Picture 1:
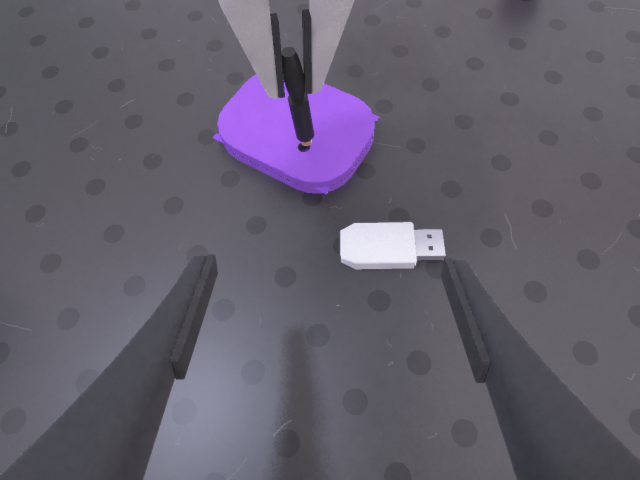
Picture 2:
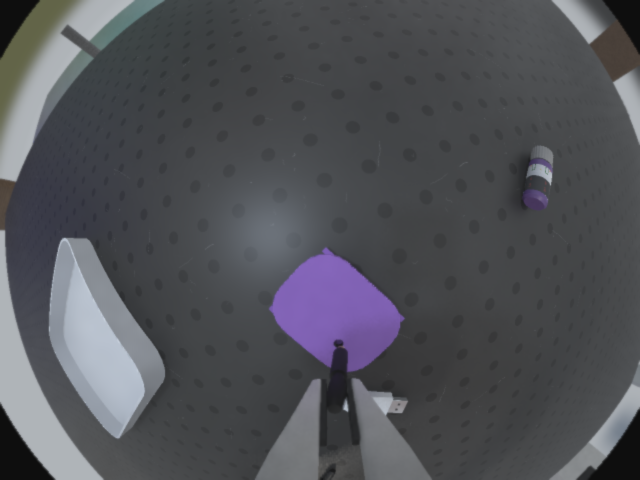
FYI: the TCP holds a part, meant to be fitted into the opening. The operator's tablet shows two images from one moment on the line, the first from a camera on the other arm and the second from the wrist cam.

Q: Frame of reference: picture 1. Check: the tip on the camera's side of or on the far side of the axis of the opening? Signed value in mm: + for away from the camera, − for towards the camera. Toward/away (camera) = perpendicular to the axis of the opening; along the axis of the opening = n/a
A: -1
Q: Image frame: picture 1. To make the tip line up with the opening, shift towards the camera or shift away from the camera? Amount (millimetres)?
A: Away, 1 mm
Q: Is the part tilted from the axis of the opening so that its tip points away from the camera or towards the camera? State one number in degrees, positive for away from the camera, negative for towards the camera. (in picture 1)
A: 0
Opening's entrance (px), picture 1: (303,146)
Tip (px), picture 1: (306,141)
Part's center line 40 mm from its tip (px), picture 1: (292,73)
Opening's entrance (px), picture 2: (338,343)
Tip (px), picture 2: (340,349)
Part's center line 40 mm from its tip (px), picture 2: (336,393)
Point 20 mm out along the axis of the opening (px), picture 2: (338,361)
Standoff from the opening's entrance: 5 mm
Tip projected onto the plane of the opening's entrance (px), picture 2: (340,345)
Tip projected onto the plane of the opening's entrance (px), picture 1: (307,148)
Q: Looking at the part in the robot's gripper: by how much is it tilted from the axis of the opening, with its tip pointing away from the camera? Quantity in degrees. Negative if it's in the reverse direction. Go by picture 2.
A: 0
